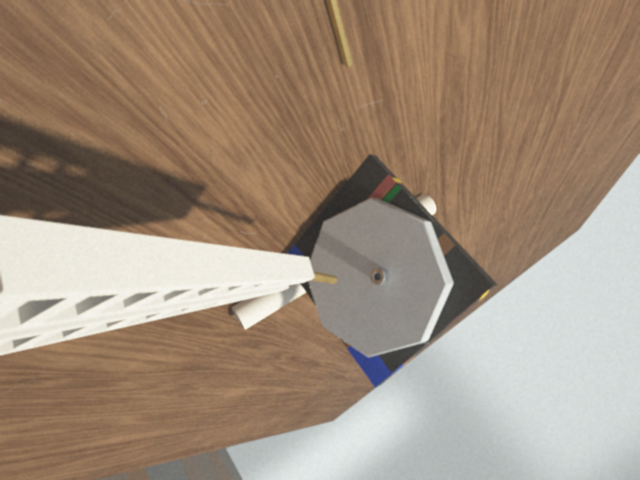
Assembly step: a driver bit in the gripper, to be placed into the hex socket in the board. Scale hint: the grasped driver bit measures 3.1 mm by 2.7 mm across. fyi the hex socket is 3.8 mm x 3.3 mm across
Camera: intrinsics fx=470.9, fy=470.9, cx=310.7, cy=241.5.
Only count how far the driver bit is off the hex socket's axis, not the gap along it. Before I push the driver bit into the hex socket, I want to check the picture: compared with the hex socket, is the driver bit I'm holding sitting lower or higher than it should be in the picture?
higher

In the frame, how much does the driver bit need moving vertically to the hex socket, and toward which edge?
1 mm, toward the bottom edge

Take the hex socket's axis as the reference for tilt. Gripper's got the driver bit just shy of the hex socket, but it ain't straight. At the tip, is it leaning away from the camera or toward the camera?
Away

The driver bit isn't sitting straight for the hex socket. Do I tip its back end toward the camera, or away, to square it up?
Away

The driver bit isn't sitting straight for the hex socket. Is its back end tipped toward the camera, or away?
Toward

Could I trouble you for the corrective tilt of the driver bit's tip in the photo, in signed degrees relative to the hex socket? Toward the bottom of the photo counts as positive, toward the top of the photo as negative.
-7°

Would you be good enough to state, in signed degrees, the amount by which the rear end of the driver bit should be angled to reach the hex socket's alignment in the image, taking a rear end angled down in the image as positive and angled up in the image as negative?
+7°

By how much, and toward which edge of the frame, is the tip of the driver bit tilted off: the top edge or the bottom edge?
7° toward the bottom edge
